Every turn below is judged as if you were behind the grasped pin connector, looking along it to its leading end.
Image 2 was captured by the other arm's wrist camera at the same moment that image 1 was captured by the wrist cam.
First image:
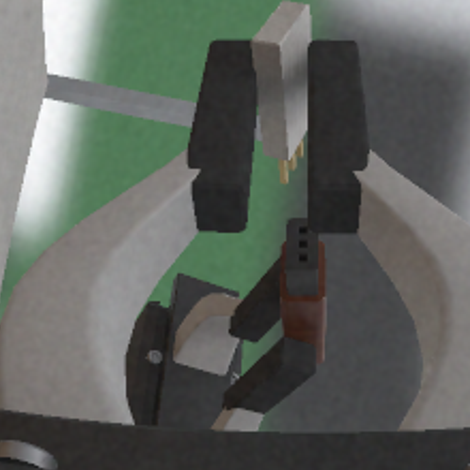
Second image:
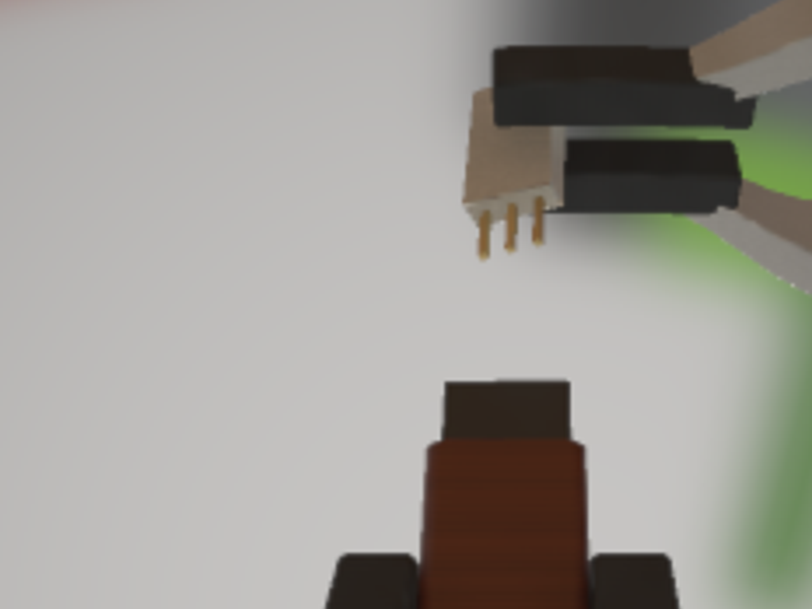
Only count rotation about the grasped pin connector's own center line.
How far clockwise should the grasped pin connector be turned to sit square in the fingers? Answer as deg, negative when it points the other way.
-21.4
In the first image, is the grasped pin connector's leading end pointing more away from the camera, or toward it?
Away
